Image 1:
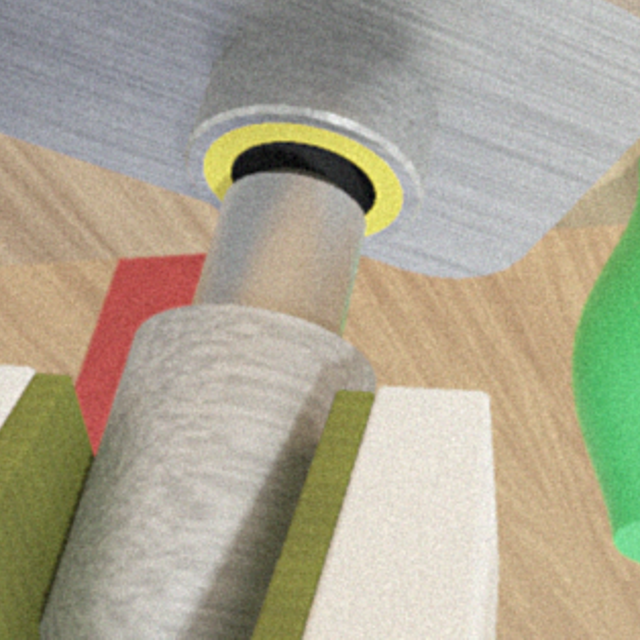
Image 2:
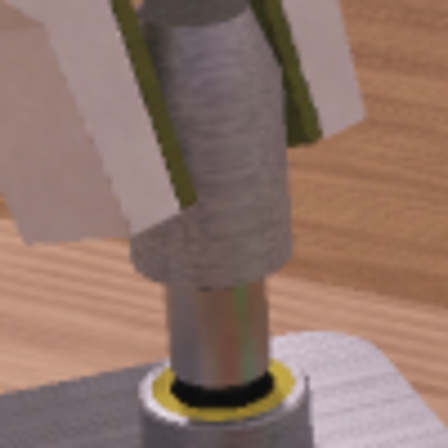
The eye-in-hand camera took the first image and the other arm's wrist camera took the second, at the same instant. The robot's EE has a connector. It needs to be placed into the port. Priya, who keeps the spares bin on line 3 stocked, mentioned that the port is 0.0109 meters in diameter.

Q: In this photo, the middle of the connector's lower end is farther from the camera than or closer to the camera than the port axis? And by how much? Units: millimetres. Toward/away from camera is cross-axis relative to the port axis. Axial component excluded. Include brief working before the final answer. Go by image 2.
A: Image 2: tip at (222, 376), port at (223, 385)
Image 1: tip at (299, 197), port at (304, 185)
Let g be the gap along the axis, d the offset away from image 2's camera, and s the offset to the right in image 2
s ≈ 0.0 mm
In image 2 it looks 1.0 mm out along the axis: 0.88 g + 0.47 d = 1.0
In image 1 it looks 1.0 mm out along the axis: 0.83 g - 0.5 d + 0.25 s = 1.0
Solving: g = 1.2 mm, d = -0.1 mm
Final answer: Closer, 0.1 mm

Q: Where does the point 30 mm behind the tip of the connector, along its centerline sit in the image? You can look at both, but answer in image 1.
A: (194, 605)

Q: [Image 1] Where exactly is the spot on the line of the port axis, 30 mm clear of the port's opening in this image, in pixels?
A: (200, 586)

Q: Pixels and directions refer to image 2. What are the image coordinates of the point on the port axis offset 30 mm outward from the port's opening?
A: (201, 114)

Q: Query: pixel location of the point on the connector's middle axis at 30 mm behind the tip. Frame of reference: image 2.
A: (199, 103)

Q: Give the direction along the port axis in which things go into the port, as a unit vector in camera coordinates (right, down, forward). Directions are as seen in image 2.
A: [0.00, 0.86, 0.52]

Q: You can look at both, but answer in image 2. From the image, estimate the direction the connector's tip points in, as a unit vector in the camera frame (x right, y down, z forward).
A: [0.00, 0.86, 0.52]

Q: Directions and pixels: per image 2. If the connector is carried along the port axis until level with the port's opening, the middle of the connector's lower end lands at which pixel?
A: (223, 385)

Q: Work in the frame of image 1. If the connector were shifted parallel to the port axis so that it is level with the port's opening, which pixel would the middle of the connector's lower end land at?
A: (303, 185)
